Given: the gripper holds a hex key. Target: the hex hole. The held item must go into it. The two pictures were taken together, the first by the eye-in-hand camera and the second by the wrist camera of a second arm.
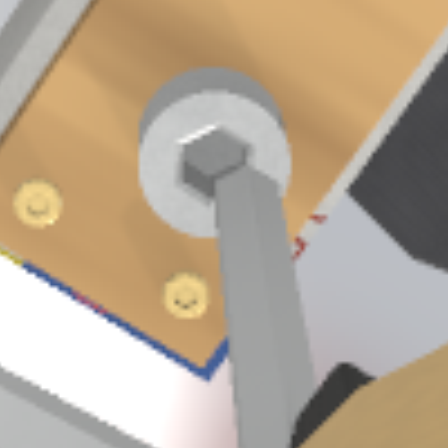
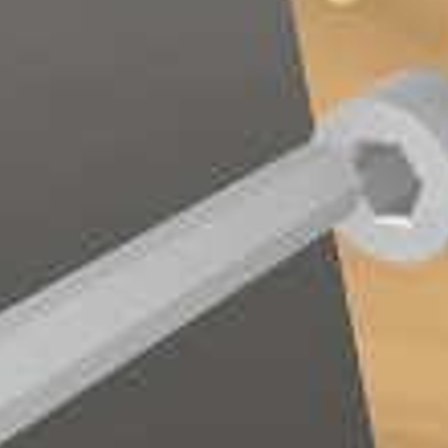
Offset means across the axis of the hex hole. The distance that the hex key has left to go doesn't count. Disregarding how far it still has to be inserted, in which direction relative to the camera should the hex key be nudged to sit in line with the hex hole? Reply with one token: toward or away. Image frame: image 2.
toward

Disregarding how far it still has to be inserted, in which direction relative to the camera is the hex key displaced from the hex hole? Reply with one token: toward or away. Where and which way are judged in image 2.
away

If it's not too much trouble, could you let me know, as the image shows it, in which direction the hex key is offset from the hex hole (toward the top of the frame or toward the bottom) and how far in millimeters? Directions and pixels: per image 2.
Toward the top of the frame, 2.3 mm

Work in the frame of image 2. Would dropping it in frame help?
Yes

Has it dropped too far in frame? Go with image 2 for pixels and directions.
No
